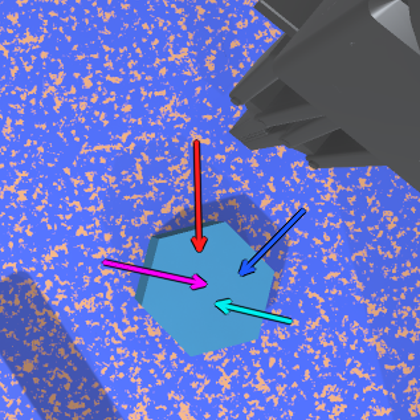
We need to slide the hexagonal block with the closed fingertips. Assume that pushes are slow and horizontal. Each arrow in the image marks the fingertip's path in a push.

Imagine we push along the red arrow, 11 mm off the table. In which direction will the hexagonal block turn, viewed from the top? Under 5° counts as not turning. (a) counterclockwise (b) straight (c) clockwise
b
